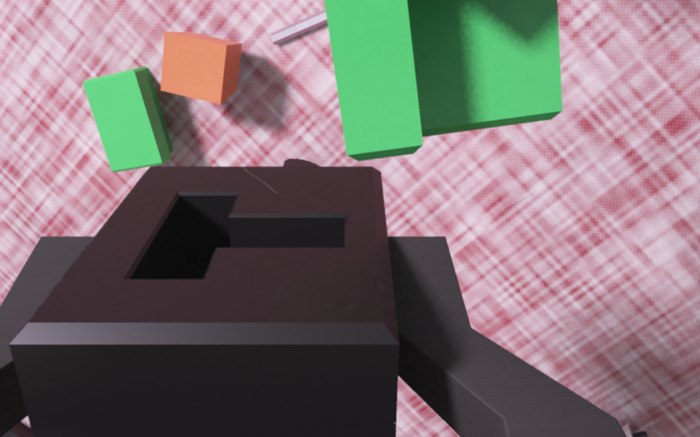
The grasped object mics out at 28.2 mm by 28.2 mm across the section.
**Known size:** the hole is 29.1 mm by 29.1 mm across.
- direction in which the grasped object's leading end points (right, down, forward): [0.14, 0.95, 0.29]
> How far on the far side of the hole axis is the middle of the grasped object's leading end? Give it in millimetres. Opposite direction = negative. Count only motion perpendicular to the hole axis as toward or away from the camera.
-4.0
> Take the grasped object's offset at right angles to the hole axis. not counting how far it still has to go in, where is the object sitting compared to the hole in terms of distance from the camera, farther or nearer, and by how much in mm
nearer, 4.0 mm
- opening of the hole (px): [250, 229]
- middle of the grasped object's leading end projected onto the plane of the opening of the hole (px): [443, 240]
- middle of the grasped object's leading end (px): [450, 127]
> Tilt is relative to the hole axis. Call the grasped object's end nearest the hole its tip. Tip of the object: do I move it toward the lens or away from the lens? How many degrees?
Away from the lens, 7°
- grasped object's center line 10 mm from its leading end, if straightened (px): [454, 55]
